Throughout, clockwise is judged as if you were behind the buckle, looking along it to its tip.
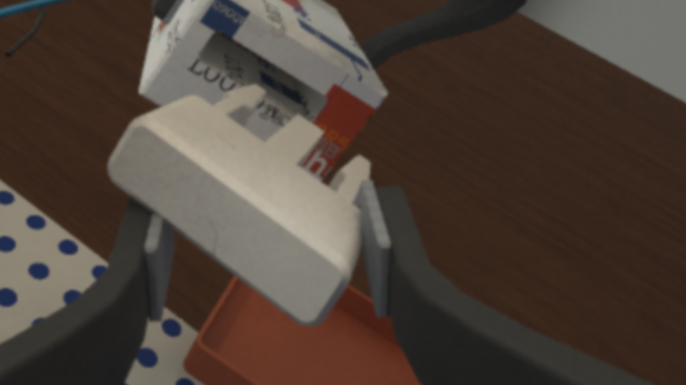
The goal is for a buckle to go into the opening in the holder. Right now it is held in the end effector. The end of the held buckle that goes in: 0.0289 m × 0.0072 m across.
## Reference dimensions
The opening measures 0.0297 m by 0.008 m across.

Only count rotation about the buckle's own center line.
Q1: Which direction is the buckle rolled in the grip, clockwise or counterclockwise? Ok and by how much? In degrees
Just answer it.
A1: clockwise, 33°
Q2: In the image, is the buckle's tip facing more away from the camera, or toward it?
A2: away
